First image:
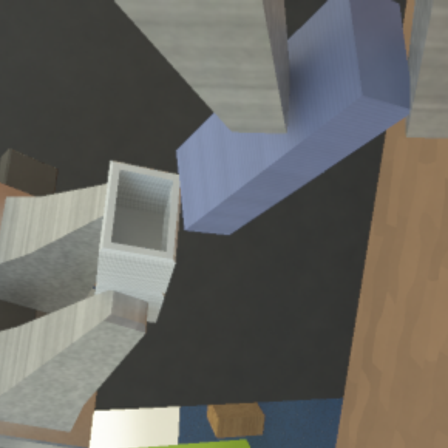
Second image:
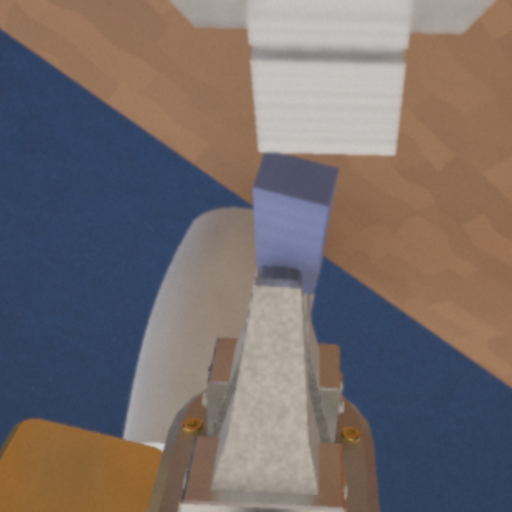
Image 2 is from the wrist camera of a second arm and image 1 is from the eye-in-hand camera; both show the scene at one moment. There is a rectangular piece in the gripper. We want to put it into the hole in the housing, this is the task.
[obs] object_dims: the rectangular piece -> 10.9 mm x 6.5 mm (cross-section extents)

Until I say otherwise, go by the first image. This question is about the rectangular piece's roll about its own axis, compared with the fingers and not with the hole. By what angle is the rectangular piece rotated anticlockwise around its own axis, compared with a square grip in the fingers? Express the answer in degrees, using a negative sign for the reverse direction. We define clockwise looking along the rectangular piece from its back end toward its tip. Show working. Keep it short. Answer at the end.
Across its tip, its midline runs from (198, 154) to (207, 232)
Square in the fingers, that would run from (206, 156) to (200, 231)
So it's rolled about 11° anticlockwise
So: 11
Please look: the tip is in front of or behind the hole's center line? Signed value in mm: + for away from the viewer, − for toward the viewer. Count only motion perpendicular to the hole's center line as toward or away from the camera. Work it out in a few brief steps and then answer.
The first image: tip at (203, 193), hole at (142, 210)
The second image: tip at (296, 177), hole at (327, 124)
Let g be the gap along the axis, d the offset away from the first image's camera, and s the offset to the right in the first image
s ≈ 7.3 mm
In the first image it looks 4.1 mm out along the axis: 0.49 g + 0.87 d - 0.06 s = 4.1
In the second image it looks 7.4 mm out along the axis: 0.77 g - 0.08 d - 0.63 s = 7.4
Solving: g = 15.2 mm, d = -3.4 mm
So: -3.4
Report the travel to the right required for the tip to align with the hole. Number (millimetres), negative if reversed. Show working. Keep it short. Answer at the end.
Tip at (203, 193), hole at (142, 210)
Gap along the axis ≈ 15.3 mm
Pushed straight in, it lands at (185, 244)
Its miss has a component of 50.2 px to the right
Scale that way ≈ 6.86 px/mm
Offset = 50.2 / 6.86 = 7.3 mm
So: -7.3
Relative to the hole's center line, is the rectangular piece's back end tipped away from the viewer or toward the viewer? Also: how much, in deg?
toward, 2°
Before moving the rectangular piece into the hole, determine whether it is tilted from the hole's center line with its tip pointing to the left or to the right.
left
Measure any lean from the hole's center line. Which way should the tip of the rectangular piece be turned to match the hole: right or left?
Right
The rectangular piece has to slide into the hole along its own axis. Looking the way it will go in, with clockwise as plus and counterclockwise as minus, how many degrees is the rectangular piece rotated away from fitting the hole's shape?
-12°
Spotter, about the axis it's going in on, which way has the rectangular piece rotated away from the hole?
Counterclockwise
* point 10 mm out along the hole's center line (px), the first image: (149, 175)
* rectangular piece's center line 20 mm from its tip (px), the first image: (283, 128)
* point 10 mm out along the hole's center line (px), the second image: (327, 185)
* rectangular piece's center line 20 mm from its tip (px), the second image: (292, 236)
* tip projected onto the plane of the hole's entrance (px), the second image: (293, 87)
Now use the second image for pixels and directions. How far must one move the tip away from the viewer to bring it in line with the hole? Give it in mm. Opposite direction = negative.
-6.9
